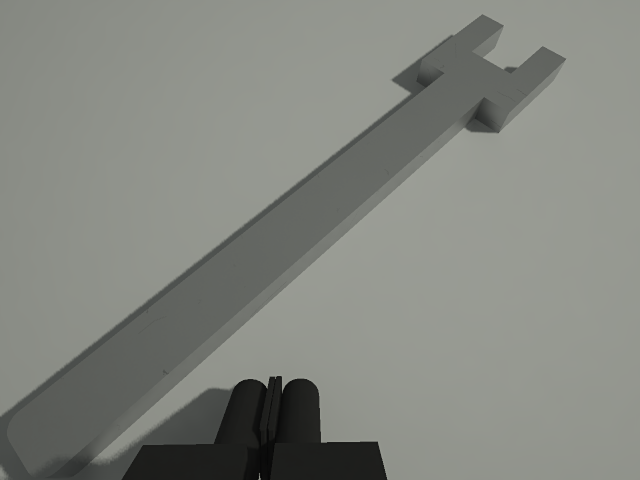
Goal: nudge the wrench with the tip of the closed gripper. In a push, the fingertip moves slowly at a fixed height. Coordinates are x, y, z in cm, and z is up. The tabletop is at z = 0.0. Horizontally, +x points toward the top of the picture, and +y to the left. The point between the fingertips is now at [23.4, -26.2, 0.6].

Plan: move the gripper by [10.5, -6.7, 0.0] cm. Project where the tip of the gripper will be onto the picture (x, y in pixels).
[452, 131]

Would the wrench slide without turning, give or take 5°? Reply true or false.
true

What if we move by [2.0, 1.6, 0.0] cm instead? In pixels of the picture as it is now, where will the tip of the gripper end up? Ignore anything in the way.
[226, 332]

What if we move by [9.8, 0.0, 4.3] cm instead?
[282, 45]

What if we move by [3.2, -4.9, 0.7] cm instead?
[438, 290]

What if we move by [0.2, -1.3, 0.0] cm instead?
[319, 393]
